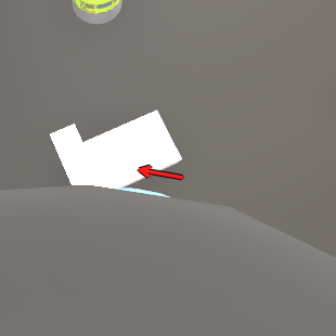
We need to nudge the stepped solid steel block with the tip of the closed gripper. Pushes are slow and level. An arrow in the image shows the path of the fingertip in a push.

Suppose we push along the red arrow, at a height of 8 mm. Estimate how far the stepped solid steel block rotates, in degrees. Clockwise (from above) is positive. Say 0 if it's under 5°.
-18
